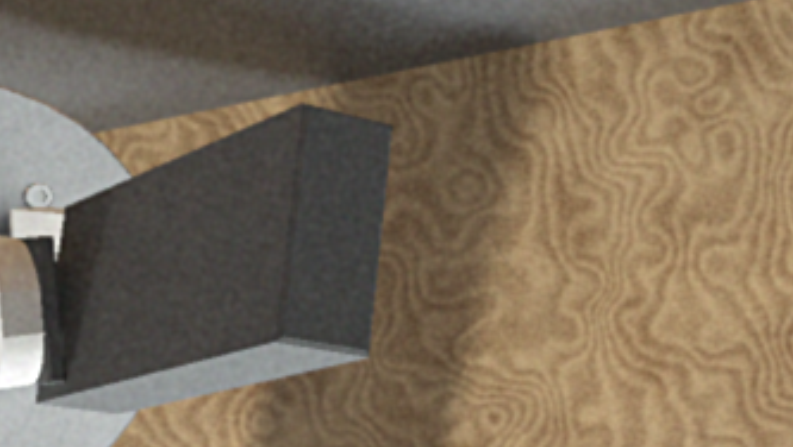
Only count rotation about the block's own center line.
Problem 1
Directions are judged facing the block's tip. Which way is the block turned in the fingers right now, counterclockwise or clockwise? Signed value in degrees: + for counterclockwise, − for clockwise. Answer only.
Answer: -15
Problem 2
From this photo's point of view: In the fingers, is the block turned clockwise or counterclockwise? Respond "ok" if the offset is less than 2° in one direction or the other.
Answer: clockwise
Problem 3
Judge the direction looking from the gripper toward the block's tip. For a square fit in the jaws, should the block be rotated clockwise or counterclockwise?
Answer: clockwise
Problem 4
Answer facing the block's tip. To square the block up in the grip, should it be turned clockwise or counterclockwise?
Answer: counterclockwise
